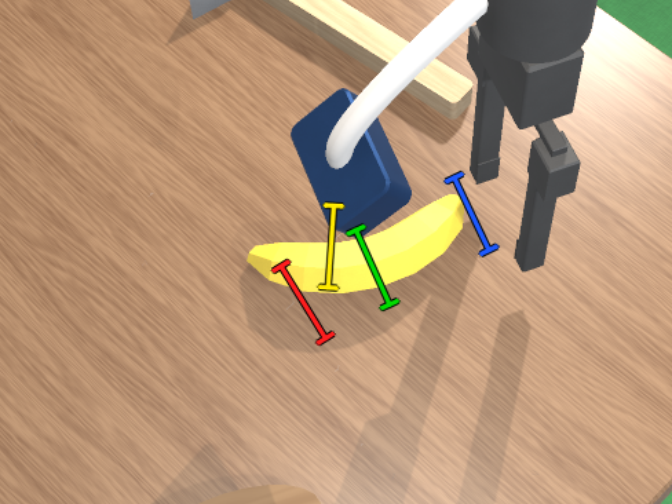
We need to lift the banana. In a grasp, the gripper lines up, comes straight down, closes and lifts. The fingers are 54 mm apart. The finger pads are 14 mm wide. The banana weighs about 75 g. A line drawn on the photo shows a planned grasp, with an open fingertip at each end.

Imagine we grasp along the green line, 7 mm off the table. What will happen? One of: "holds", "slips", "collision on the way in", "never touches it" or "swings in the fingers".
holds
